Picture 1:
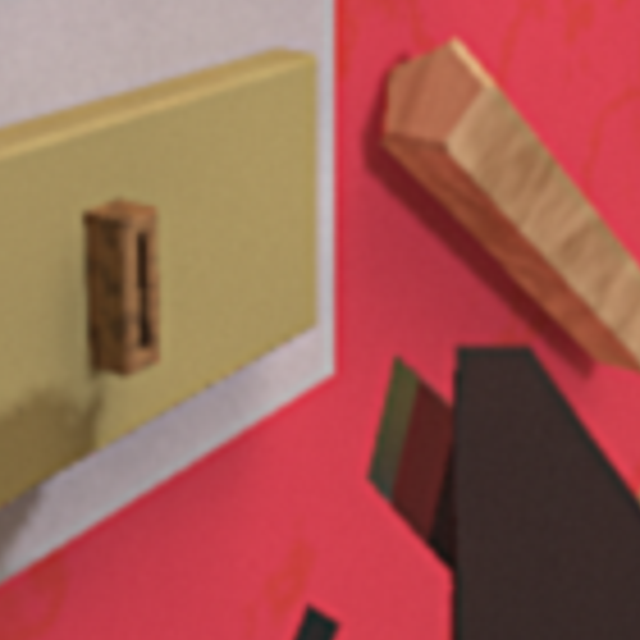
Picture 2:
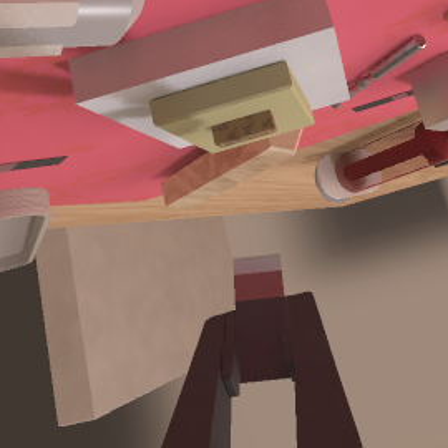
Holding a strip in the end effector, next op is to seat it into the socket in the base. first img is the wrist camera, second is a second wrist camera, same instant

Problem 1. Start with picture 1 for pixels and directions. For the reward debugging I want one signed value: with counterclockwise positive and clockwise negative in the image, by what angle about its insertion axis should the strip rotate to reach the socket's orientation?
11°
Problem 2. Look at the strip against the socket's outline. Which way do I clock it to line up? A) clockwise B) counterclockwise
B
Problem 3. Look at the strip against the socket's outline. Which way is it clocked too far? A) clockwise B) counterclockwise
A
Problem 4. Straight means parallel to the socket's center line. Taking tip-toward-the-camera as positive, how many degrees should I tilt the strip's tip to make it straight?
26 degrees
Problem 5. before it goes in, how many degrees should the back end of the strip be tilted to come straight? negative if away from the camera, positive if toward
-26°
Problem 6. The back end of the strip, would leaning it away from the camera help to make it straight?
Yes
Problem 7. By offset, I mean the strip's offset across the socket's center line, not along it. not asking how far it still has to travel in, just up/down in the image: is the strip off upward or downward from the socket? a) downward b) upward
a
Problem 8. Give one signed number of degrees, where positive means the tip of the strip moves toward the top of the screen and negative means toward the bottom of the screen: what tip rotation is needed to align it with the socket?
-17
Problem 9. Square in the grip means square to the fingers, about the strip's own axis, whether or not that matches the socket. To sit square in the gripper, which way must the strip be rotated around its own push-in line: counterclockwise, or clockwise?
It must be rotated counterclockwise, by 12 degrees.
